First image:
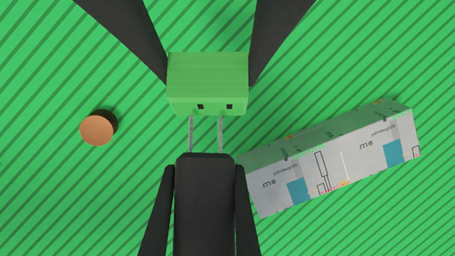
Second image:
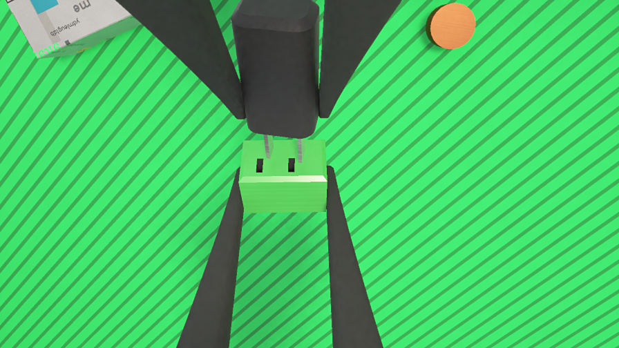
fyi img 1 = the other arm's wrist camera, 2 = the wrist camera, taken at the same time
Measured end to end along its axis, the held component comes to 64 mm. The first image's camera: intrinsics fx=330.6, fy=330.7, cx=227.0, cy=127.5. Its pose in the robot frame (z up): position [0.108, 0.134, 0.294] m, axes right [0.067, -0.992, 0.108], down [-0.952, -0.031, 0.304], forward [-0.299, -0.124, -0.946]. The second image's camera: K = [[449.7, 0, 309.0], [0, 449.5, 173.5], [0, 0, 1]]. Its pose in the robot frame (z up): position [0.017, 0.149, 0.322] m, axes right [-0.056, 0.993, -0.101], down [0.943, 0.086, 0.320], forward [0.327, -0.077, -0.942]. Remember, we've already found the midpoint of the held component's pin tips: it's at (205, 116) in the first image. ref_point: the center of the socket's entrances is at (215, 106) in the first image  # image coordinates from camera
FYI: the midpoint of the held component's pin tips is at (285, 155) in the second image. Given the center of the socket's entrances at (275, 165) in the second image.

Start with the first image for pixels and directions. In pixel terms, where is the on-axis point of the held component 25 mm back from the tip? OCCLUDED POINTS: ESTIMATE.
(204, 173)

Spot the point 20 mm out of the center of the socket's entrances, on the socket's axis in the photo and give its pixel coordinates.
(214, 151)

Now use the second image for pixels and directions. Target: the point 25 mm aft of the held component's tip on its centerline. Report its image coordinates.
(282, 107)

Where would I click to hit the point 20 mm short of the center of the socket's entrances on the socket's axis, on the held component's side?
(272, 129)

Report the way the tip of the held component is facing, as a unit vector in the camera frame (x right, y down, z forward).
[0.01, 0.64, 0.77]

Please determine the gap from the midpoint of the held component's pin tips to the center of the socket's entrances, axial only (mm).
4.2

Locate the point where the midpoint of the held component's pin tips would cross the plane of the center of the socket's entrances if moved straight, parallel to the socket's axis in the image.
(286, 162)

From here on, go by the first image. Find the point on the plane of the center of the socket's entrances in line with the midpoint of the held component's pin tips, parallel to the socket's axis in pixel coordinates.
(205, 107)

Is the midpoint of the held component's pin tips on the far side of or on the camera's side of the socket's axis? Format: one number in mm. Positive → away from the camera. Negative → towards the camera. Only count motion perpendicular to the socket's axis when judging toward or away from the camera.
1.6

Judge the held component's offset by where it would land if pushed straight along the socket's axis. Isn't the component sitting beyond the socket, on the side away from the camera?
Yes

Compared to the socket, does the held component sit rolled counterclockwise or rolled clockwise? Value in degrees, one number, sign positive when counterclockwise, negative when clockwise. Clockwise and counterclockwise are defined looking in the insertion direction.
-11

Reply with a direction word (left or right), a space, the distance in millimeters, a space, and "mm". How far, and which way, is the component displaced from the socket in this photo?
left 4.2 mm

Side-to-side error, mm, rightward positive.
-4.2 mm

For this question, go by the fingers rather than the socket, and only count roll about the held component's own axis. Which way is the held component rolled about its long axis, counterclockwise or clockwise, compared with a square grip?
clockwise

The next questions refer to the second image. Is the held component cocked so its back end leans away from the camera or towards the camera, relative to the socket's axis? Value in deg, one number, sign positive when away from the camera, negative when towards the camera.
1

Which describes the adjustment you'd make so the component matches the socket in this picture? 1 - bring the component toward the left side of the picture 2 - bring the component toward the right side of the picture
1

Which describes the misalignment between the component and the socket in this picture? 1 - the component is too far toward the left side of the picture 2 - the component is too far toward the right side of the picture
2

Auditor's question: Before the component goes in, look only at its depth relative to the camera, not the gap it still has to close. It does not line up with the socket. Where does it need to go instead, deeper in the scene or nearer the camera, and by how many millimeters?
Nearer the camera, 1.0 mm

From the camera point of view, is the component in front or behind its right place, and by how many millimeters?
Behind, 1.0 mm
